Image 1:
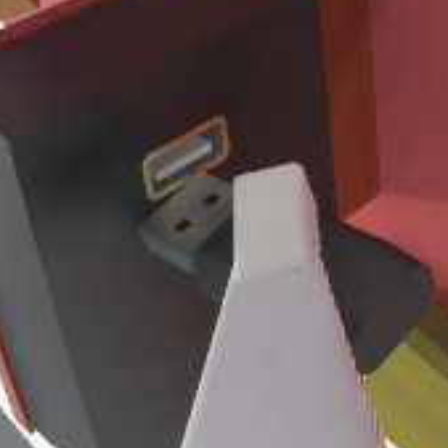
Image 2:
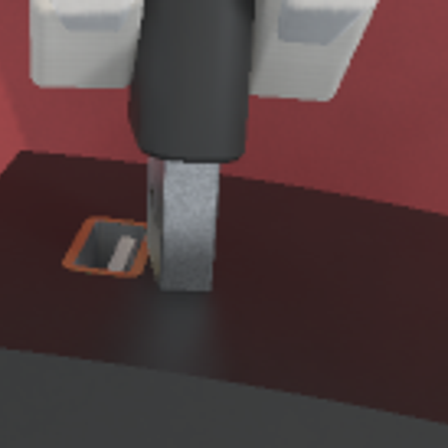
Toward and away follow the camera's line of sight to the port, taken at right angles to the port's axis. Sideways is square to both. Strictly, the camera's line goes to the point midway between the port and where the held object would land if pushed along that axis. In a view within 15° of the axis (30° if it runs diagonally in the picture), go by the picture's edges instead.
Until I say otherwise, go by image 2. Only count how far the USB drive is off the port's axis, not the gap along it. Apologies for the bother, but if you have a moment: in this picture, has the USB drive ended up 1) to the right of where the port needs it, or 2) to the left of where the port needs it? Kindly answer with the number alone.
1
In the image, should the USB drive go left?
Yes
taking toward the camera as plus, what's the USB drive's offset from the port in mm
+4.3 mm
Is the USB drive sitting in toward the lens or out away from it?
in
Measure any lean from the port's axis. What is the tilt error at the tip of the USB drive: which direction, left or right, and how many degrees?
Right, 1.7°
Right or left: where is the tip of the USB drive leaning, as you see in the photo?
right
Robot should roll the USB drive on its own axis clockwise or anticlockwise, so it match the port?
clockwise
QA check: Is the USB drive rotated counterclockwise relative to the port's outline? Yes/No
Yes
